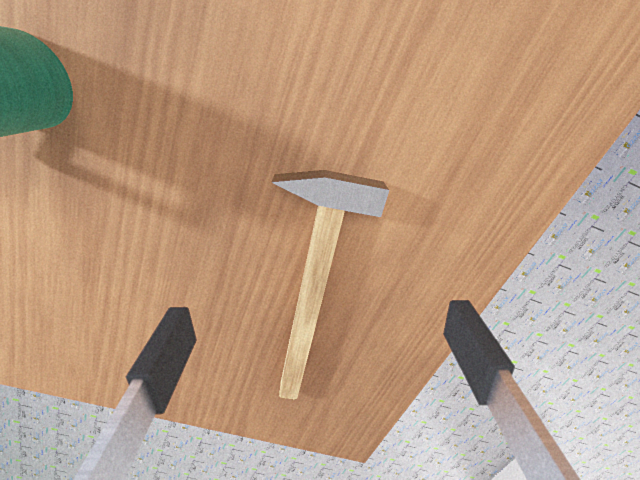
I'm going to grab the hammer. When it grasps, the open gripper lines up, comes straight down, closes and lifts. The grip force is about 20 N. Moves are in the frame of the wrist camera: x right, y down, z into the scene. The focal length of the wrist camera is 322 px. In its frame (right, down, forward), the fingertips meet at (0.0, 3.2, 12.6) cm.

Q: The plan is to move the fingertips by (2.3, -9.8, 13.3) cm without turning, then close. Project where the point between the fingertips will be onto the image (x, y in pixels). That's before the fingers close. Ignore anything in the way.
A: (349, 157)

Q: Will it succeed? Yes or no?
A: No

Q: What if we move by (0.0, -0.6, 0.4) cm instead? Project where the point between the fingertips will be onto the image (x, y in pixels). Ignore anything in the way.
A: (319, 303)

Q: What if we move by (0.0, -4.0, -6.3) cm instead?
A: (319, 195)
